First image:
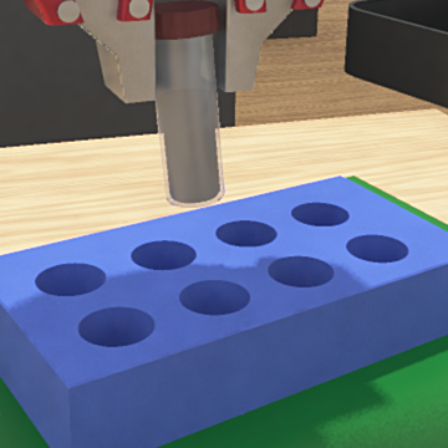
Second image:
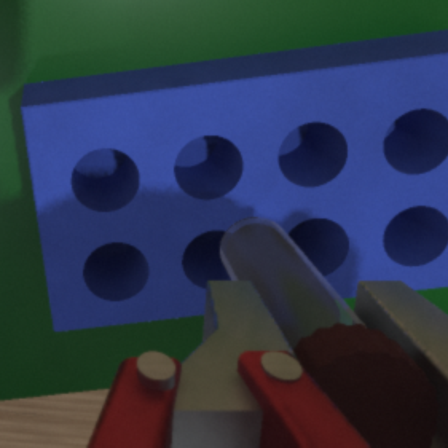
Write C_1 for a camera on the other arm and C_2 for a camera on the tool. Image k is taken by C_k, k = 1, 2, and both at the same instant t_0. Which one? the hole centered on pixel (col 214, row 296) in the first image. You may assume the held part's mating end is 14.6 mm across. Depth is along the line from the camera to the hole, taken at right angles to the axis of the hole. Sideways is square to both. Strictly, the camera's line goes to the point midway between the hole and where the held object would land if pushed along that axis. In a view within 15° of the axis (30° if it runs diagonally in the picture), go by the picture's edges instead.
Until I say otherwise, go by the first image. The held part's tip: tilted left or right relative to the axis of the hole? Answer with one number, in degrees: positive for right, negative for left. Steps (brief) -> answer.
Tip at [195, 198]
30 mm back along its center line: [184, 79]
If it were straight, that would be at [196, 80]
The difference has a component of 12.5 px left
At about 4.29 px/mm, that's 12.5 / 4.29 = 2.9 mm
Its rear end leans asin(2.9 / 30) = 6° that way, so its tip points right
Answer: +6

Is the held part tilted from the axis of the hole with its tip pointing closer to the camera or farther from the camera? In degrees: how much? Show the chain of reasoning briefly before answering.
If it were straight, the held part would be seen about 66° from end-on
It's seen about 70° from end-on
Its rear end leans 70 - 66 = 4° farther from the camera, so its tip points closer to the camera
Answer: closer, 4°

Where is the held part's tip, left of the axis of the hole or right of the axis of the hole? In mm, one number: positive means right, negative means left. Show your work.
Tip at [195, 198], hole at [214, 296]
Gap along the axis ≈ 19.4 mm
Pushed straight in, it lands at [195, 268]
Its miss has a component of 20.2 px left
Scale that way ≈ 4.08 px/mm
Offset = 20.2 / 4.08 = 5.0 mm
Answer: -5.0

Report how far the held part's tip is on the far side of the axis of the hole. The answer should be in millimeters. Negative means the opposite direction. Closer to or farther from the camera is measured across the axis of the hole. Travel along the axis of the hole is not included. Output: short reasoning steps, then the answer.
The first image: tip at [195, 198], hole at [214, 296]
The second image: tip at [253, 247], hole at [215, 260]
Let g be the gap along the axis, d the offset away from the first image's camera, and s the offset to the right in the first image
s ≈ -4.9 mm
In the first image it looks 24.0 mm out along the axis: 0.87 g + 0.49 d + 0.01 s = 24.0
In the second image it looks 0.9 mm out along the axis: 0.58 g - 0.5 d + 0.64 s = 0.9
Solving: g = 19.5 mm, d = 14.5 mm
Answer: +14.5
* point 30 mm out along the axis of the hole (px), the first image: [216, 180]
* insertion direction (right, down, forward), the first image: [-0.05, 0.93, 0.36]
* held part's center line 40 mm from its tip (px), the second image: [341, 377]
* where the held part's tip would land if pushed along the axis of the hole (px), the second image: [224, 205]
